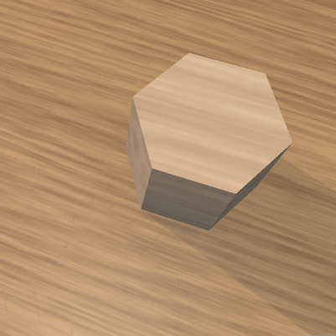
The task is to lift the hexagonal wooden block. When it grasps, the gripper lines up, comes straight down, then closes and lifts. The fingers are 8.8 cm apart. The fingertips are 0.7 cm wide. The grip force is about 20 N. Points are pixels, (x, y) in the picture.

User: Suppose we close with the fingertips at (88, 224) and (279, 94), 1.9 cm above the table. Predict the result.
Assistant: It's held firmly, and lifts cleanly.
